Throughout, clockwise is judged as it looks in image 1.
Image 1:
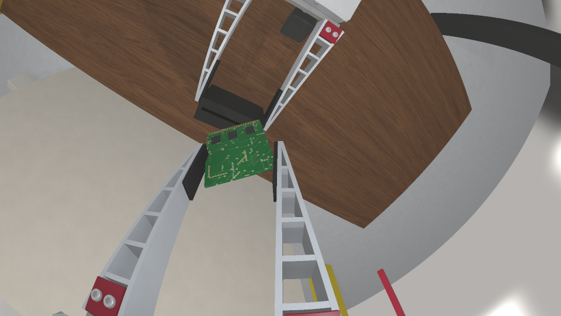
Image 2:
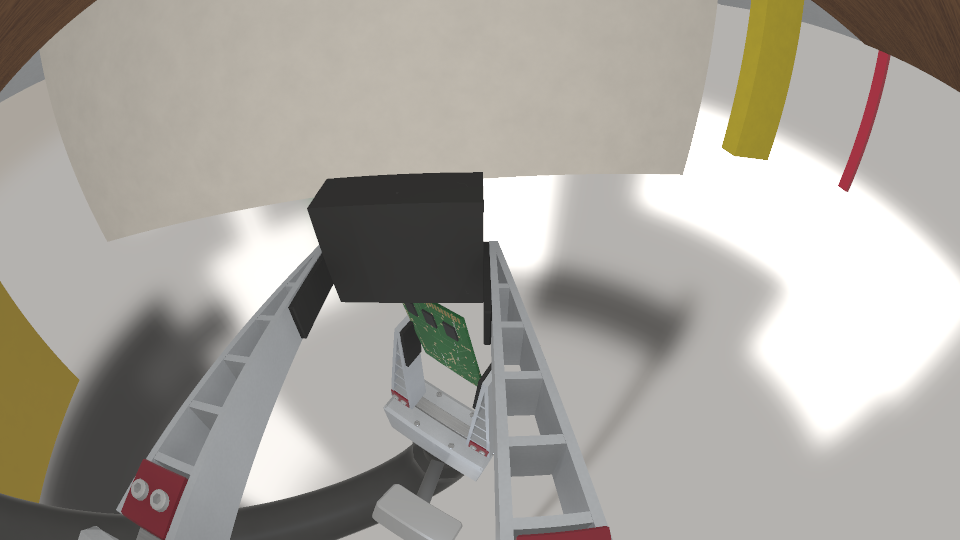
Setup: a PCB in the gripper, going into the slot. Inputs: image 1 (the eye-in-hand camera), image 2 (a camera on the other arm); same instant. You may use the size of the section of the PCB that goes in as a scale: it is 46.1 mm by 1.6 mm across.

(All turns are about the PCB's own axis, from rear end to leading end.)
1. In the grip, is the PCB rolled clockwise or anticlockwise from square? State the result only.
Anticlockwise
